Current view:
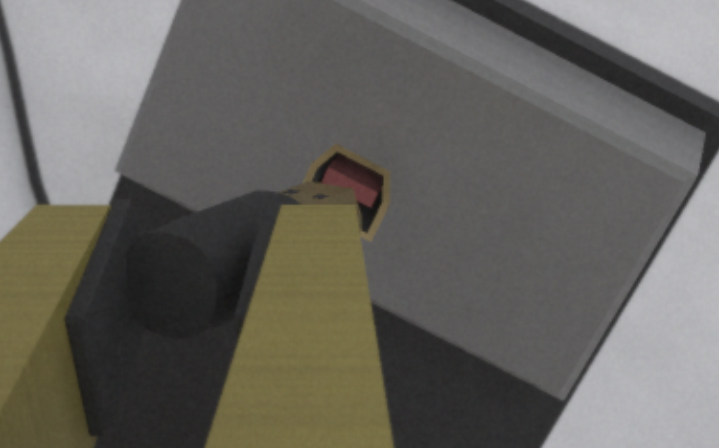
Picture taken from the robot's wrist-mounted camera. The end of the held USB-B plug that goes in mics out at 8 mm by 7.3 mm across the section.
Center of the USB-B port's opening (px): (347, 190)
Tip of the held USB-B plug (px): (330, 216)
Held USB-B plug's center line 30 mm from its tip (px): (174, 282)
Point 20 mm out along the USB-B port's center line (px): (293, 266)
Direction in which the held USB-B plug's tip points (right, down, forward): [0.36, -0.19, 0.91]
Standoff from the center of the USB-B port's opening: 7.2 mm
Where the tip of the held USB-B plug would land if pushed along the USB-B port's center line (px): (348, 190)

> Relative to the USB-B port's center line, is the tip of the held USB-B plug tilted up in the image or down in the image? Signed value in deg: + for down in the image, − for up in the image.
11

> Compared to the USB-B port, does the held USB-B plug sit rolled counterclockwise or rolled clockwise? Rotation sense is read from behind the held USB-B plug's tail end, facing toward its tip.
Counterclockwise

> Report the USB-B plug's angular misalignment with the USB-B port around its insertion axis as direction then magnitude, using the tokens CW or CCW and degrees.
CCW 25

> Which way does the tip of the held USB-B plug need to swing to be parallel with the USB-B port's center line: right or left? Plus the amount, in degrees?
Left, 11 degrees

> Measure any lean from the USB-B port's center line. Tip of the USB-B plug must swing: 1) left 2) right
1
